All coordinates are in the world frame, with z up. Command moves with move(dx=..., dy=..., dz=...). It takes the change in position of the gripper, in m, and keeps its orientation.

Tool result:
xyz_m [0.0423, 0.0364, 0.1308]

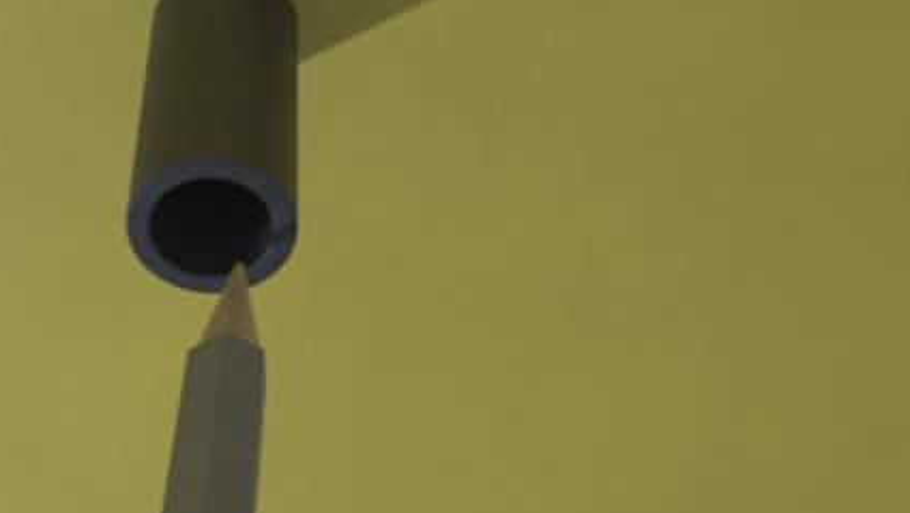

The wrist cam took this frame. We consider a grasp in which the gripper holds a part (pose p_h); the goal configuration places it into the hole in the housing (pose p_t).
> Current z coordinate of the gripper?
0.1308
